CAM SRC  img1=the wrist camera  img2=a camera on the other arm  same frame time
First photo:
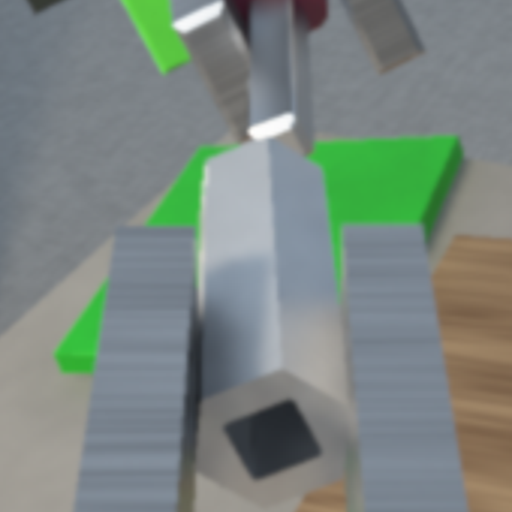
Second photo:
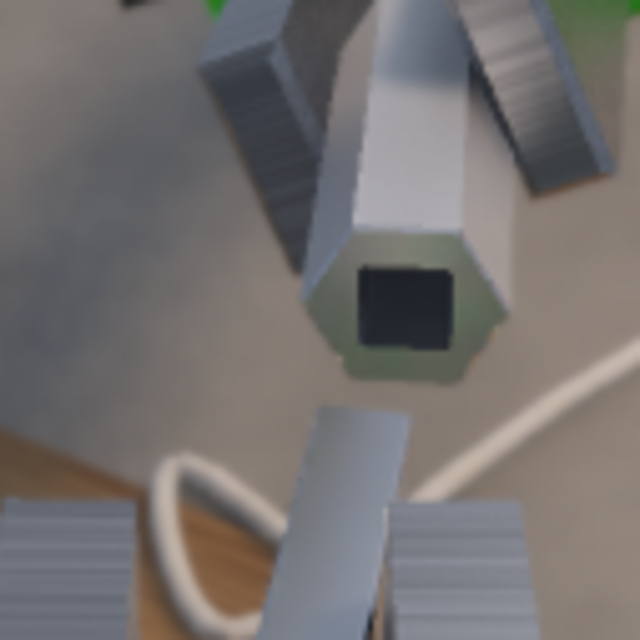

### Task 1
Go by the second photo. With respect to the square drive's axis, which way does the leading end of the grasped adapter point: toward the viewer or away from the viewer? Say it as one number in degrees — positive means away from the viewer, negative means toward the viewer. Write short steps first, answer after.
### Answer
Leading end at (404, 308)
30 mm back along its center line: (422, 100)
If it were straight, that would be at (445, 125)
The difference has a component of 19.2 px toward the viewer
At about 11.08 px/mm, that's 19.2 / 11.08 = 1.7 mm
Its tail end leans asin(1.7 / 30) = 3° that way, so its leading end points away from the viewer
Final answer: 3

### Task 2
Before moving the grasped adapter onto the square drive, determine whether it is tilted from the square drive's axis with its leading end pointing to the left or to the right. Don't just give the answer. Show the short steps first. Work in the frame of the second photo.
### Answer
Leading end at (404, 308)
30 mm back along its center line: (422, 100)
If it were straight, that would be at (445, 125)
The difference has a component of 28.0 px to the left
At about 12.21 px/mm, that's 28.0 / 12.21 = 2.3 mm
Its tail end leans asin(2.3 / 30) = 4° that way, so its leading end points to the right
Final answer: right

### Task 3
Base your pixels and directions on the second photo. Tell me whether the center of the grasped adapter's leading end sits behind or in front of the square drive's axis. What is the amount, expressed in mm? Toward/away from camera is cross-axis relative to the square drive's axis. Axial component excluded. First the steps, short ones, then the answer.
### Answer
The second photo: leading end at (404, 308), square drive at (366, 442)
The first photo: leading end at (260, 191), square drive at (281, 146)
Let g be the gap along the axis, d the offset away from the second photo's camera, and s the offset to the right in the second photo
s ≈ 0.5 mm
In the second photo it looks 9.5 mm out along the axis: 0.55 g - 0.83 d = 9.5
In the first photo it looks 4.8 mm out along the axis: 0.6 g + 0.67 d + 0.44 s = 4.8
Solving: g = 11.7 mm, d = -3.7 mm
Final answer: in front, 3.7 mm

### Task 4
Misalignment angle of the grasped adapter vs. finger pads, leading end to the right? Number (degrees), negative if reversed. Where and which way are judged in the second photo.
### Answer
2
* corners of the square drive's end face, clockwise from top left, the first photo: (252, 138), (292, 122), (310, 155), (271, 170)
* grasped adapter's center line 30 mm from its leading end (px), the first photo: (270, 379)
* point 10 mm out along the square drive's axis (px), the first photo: (282, 201)
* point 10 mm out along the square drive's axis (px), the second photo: (384, 363)
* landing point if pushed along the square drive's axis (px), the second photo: (384, 398)
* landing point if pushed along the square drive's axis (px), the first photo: (261, 128)

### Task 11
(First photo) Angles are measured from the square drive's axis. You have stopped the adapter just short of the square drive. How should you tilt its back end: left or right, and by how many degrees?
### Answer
Left, 2°

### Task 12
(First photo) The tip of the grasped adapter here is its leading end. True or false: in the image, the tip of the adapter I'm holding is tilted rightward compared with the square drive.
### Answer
False
